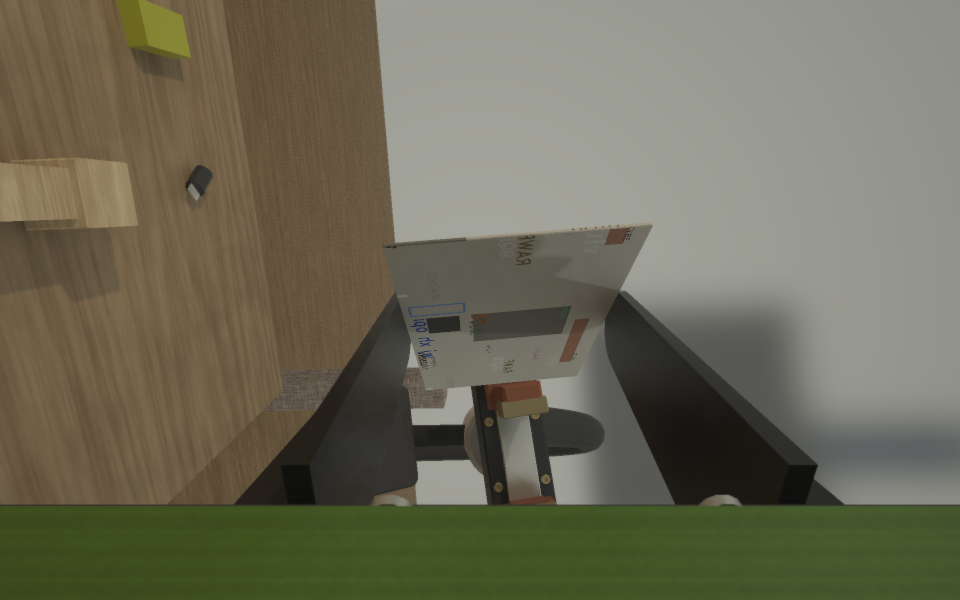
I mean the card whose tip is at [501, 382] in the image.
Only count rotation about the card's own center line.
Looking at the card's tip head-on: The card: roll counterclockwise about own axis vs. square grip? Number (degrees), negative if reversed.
-6
